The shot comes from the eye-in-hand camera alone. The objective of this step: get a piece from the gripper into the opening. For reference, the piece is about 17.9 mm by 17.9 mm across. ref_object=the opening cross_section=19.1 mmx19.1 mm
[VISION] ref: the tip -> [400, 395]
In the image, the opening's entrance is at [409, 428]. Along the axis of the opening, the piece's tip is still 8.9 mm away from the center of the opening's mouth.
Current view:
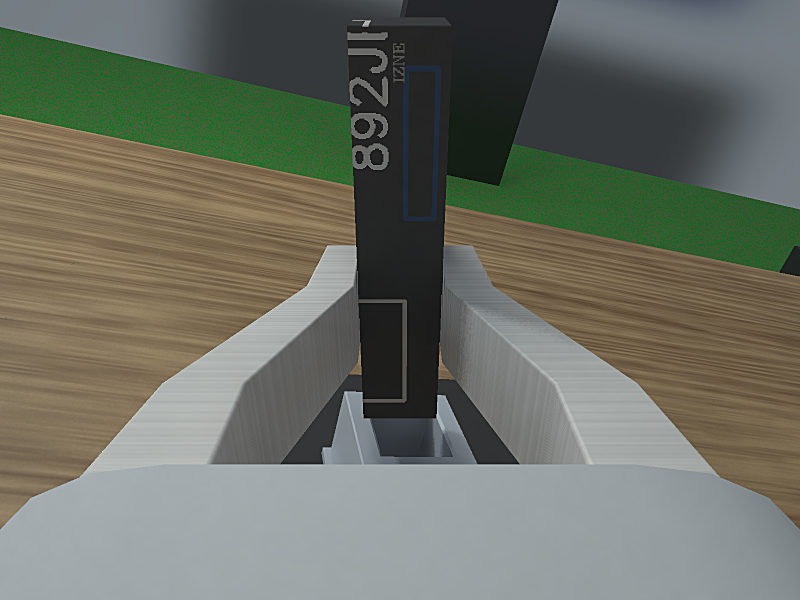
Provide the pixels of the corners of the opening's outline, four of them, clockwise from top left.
[368, 404], [433, 406], [454, 454], [382, 454]
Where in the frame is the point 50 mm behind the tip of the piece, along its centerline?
[400, 213]
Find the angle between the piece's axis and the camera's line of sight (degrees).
50 degrees
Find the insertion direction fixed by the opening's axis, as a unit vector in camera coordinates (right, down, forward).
[-0.23, 0.87, 0.44]
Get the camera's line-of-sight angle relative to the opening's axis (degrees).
52 degrees
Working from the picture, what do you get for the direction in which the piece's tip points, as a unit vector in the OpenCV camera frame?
[0.00, 0.87, 0.50]
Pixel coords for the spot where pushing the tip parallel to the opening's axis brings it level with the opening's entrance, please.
[392, 422]
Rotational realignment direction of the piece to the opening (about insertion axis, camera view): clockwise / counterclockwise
counterclockwise
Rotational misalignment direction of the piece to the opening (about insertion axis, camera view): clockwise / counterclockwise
clockwise
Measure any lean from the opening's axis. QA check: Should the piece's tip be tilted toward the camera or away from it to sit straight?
The tip should be tilted 6° toward the camera.
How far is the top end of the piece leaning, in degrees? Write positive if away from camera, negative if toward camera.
-6°
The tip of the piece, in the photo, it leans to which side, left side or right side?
right
